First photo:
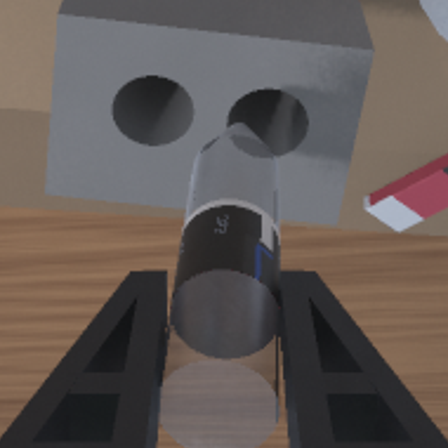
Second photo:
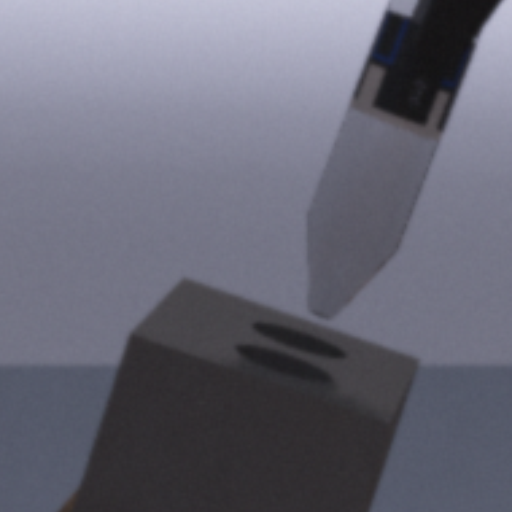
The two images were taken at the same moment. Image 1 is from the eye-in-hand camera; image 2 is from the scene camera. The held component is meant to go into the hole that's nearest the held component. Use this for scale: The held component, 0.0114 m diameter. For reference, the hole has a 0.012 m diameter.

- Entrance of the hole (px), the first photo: (267, 124)
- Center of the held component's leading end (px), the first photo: (239, 131)
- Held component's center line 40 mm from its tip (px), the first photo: (222, 343)
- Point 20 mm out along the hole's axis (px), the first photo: (274, 213)
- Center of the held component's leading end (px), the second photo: (320, 315)
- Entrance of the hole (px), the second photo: (283, 363)
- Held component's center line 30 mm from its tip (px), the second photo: (412, 75)
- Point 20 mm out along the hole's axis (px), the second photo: (337, 200)
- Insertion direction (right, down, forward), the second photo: [-0.31, 0.95, 0.08]
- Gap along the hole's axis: 6 mm
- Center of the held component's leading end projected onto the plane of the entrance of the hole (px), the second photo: (304, 362)
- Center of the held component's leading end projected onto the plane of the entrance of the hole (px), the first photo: (238, 108)
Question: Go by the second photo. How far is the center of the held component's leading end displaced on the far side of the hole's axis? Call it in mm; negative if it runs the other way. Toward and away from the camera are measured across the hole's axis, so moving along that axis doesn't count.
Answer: 4
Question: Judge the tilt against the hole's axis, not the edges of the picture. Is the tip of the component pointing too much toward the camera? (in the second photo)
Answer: Yes
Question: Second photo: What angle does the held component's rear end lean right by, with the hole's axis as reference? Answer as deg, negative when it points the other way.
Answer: 3
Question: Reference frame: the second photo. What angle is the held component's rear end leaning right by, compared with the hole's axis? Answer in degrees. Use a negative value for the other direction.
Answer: 3
